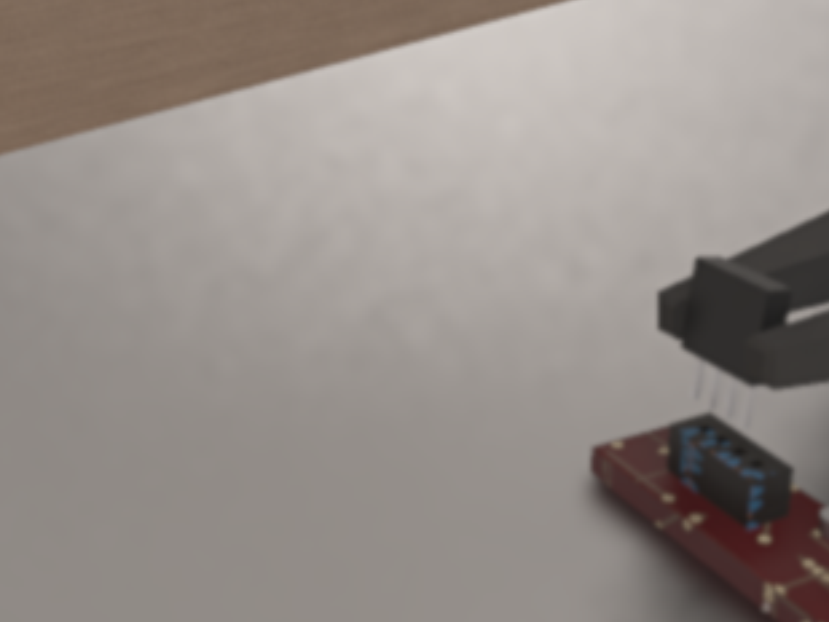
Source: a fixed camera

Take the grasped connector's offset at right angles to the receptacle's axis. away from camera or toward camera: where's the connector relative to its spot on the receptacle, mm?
away from camera, 3.8 mm
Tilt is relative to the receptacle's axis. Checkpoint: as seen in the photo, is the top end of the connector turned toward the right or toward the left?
right
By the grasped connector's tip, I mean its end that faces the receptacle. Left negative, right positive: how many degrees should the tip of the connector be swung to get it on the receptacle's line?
5°
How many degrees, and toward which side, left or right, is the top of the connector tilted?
5 degrees, right
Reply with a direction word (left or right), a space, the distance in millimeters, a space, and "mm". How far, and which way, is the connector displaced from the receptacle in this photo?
left 2.7 mm
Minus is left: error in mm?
-2.7 mm
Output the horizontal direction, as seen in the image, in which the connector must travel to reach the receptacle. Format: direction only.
right
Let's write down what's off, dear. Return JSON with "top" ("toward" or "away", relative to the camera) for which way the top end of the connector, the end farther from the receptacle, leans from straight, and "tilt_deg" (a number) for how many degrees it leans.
{"top": "away", "tilt_deg": 8}
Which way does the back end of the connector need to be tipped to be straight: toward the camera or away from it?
The back end needs to be tipped toward the camera.
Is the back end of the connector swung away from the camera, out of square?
Yes
